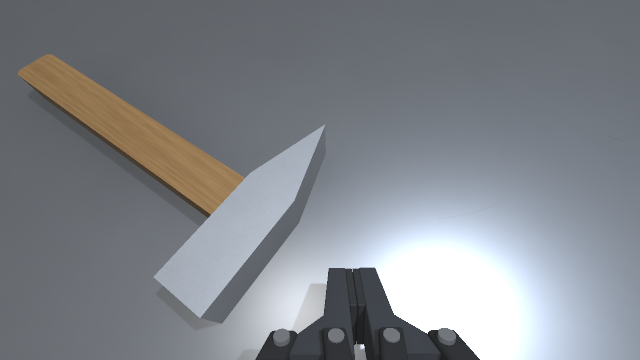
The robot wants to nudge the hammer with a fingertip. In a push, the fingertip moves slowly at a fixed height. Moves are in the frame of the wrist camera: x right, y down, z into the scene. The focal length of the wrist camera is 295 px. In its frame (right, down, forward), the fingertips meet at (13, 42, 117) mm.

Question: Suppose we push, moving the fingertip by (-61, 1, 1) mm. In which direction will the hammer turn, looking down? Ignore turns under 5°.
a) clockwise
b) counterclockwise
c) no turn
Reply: a

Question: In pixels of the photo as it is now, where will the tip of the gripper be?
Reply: (198, 287)

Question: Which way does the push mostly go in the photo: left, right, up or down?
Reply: left
